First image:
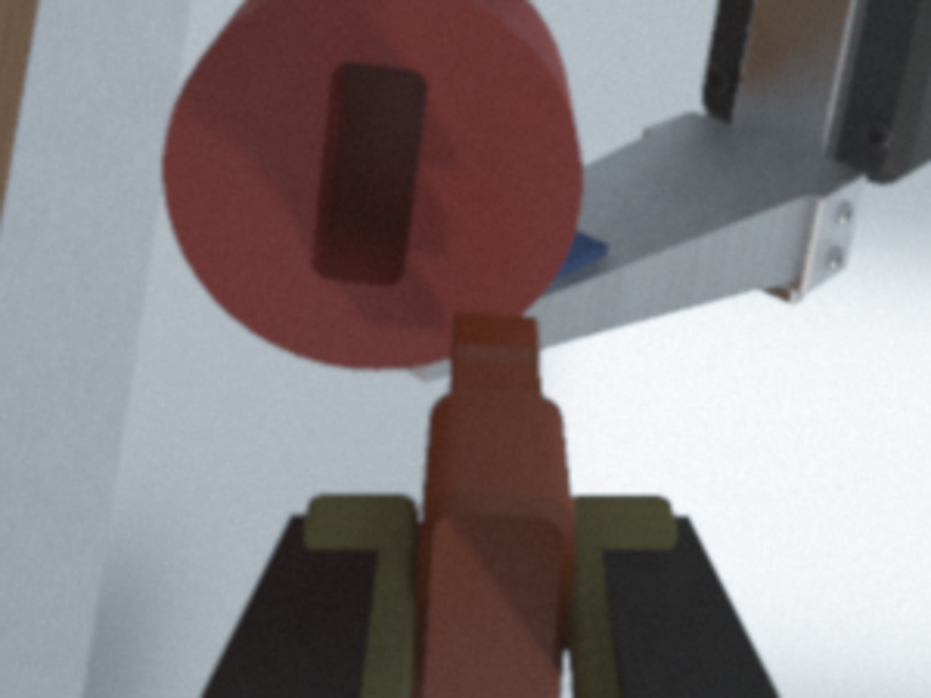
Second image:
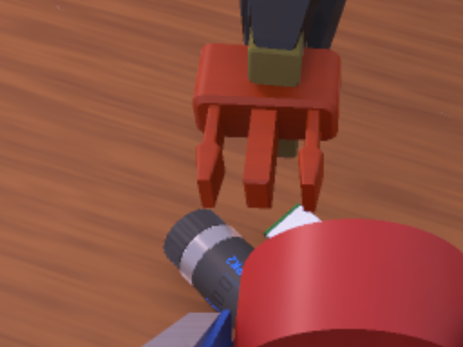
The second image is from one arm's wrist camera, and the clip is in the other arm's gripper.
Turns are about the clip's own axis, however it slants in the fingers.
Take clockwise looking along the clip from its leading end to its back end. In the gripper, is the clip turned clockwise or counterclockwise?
counterclockwise
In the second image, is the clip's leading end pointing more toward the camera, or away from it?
toward
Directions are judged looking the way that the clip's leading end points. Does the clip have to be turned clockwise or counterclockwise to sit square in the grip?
counterclockwise
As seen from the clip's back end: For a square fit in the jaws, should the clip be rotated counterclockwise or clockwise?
counterclockwise
